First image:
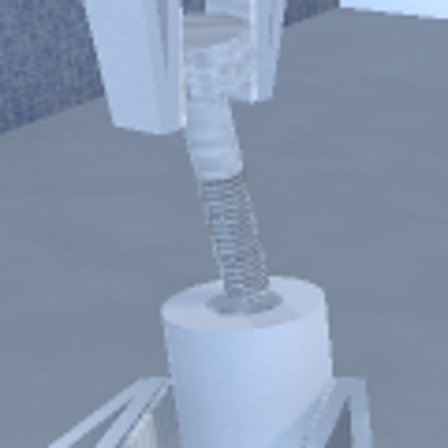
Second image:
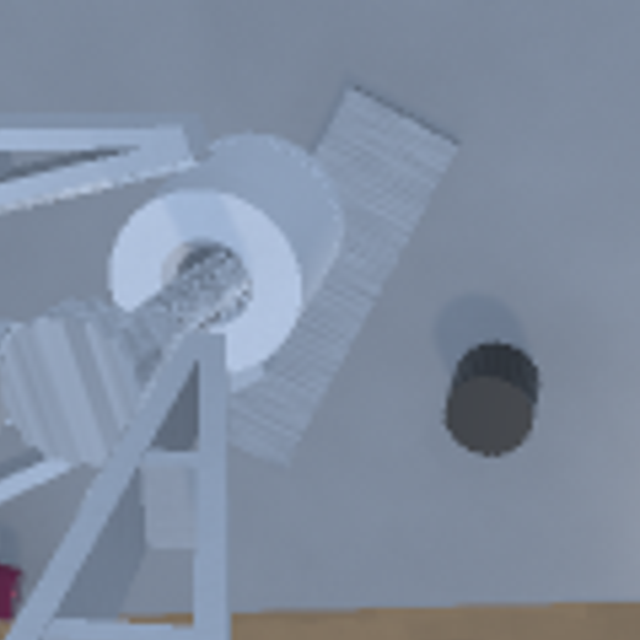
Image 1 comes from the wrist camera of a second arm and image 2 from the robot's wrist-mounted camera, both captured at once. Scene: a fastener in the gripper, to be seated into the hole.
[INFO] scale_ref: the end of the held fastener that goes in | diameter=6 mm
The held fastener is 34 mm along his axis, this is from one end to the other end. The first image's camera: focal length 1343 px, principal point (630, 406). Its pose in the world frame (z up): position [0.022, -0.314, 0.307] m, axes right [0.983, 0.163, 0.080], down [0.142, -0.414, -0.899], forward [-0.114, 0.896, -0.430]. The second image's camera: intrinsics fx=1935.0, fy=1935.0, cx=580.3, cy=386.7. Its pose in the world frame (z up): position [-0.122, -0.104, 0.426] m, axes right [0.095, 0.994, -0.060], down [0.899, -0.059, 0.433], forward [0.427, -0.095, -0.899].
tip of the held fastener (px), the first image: (248, 291)
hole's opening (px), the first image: (244, 302)
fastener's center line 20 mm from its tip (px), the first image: (213, 148)
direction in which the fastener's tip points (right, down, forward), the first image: [0.05, 0.82, 0.56]
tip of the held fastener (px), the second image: (226, 279)
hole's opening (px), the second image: (205, 283)
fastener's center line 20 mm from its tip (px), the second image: (142, 340)
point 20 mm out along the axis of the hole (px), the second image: (153, 348)
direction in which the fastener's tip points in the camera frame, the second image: [0.24, -0.34, 0.91]
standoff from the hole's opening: 0.6 mm
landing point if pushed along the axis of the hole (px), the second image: (228, 277)
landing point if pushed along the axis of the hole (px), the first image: (248, 295)
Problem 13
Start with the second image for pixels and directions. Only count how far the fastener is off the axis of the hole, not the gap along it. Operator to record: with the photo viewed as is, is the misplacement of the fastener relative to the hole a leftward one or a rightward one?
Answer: Rightward
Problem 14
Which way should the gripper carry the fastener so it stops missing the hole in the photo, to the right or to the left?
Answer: It should carry it to the left.
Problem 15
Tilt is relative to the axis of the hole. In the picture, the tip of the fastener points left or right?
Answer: right
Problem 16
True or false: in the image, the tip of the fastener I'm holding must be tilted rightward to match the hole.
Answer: False
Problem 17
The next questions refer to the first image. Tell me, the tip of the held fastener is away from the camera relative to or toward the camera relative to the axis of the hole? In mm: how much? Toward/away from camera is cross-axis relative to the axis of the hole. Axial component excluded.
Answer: 2.5 mm away
